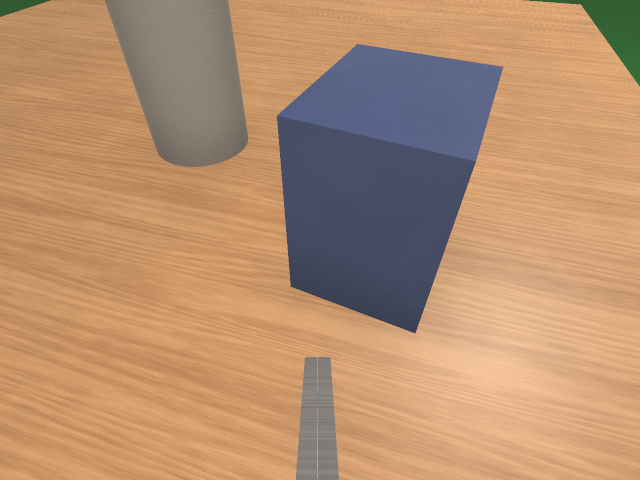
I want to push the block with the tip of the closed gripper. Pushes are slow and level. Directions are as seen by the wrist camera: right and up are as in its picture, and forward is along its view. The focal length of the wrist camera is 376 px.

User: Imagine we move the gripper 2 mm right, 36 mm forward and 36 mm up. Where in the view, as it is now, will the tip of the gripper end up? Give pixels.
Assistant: [321, 273]

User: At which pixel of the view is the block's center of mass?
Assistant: [386, 187]

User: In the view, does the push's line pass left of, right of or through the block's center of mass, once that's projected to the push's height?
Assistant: Left of it

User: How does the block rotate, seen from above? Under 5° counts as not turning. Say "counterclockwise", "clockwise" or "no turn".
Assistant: clockwise

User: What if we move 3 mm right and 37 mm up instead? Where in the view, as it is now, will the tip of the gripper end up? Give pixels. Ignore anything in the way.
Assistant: [324, 279]

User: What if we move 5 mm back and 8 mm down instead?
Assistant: [317, 395]

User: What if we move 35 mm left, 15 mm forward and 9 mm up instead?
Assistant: [238, 337]
